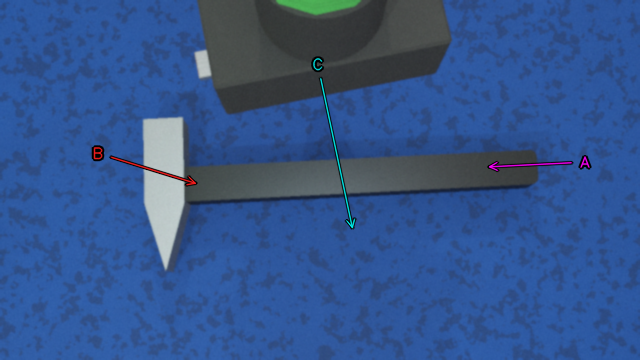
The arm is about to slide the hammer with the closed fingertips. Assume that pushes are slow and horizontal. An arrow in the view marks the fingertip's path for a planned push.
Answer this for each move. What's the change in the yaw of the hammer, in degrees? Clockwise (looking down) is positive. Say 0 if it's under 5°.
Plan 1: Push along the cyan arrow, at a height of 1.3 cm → 25
